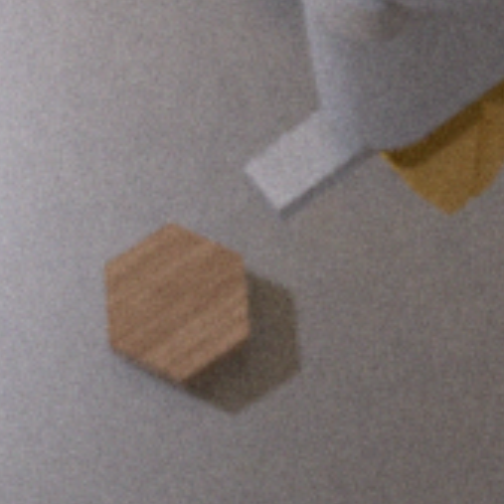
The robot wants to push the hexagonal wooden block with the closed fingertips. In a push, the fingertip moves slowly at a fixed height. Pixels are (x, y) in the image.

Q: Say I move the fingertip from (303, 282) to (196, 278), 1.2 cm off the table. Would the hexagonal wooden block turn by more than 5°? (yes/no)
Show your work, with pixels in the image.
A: In the image, it goes mostly left.
The center of mass is at (177, 305).
The push's line passes above the center of mass.
Pushing left, above the center of mass, turns it counterclockwise.
Answer: yes
